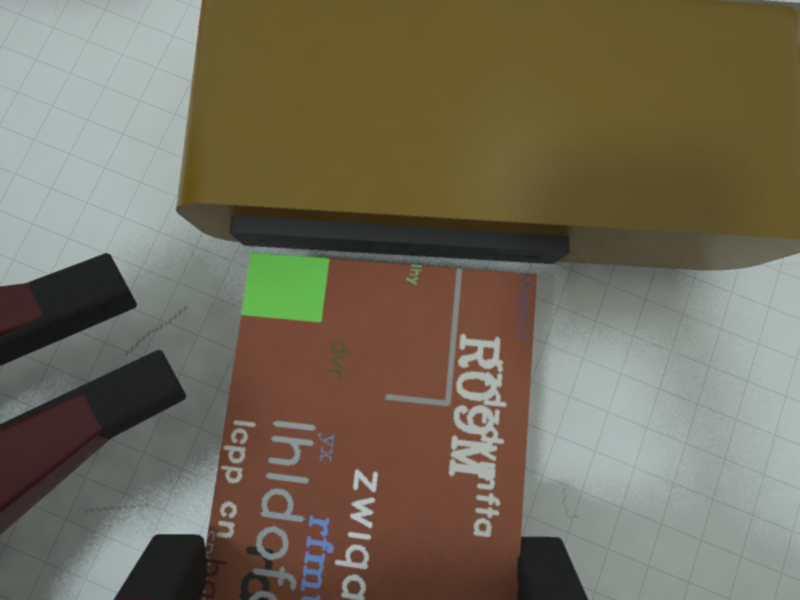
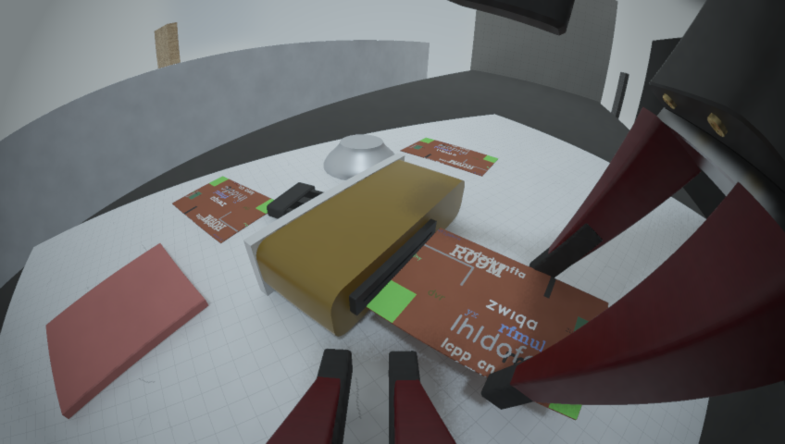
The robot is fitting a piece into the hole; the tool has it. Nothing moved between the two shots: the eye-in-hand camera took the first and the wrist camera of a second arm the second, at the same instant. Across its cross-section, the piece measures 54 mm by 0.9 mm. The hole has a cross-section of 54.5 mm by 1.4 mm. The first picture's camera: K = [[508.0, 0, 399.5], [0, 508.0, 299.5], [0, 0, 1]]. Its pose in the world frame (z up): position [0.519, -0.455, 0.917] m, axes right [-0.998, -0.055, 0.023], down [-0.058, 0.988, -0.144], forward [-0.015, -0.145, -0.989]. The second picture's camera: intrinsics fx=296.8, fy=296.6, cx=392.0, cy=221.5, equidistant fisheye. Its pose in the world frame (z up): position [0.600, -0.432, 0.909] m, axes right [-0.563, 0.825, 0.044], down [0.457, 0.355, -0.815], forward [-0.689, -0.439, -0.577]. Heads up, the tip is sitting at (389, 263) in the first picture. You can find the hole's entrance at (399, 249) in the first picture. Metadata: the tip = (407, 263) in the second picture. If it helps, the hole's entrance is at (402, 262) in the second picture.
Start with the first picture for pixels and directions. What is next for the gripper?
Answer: Swing the piece's tail end 3 degrees right, pivoting on its tip. Roll it 7 degrees clockwise, as seen from its tail end. Move the piece 1.7 mm right and 3.0 mm to the far side. Then slide it straight in.

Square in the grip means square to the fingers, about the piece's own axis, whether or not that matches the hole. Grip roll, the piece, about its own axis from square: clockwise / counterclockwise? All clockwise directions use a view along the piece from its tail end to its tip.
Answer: counterclockwise
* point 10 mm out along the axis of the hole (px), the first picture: (396, 299)
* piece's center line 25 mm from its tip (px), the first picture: (375, 398)
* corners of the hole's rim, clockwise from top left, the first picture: (263, 240), (535, 256), (533, 257), (264, 241)
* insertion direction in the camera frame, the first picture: [0.06, -0.99, 0.14]
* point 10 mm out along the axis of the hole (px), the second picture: (421, 272)
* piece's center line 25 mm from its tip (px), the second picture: (459, 289)
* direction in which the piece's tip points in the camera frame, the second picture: [-0.80, -0.37, 0.48]
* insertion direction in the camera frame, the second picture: [-0.83, -0.36, 0.44]
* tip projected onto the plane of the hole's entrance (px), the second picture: (400, 259)
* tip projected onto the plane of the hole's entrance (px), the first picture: (390, 244)

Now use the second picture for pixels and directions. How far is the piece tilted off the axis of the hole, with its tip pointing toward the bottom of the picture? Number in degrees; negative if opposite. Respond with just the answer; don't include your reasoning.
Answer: -1

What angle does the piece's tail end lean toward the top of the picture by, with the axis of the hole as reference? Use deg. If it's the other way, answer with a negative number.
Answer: -1
